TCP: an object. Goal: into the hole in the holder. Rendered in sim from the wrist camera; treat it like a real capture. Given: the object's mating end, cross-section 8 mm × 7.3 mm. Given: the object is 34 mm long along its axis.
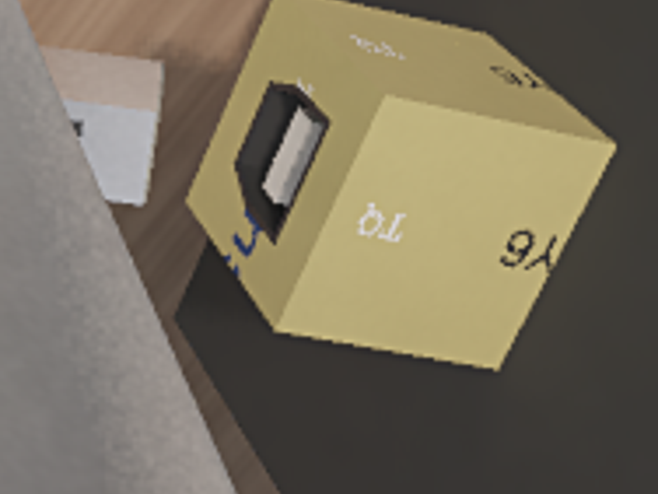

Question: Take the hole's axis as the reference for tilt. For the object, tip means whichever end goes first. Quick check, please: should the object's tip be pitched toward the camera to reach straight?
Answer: No
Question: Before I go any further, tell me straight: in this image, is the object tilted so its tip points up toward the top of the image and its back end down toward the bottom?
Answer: Yes
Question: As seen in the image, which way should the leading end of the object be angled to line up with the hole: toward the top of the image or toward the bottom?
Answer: bottom
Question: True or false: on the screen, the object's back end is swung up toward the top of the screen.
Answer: False
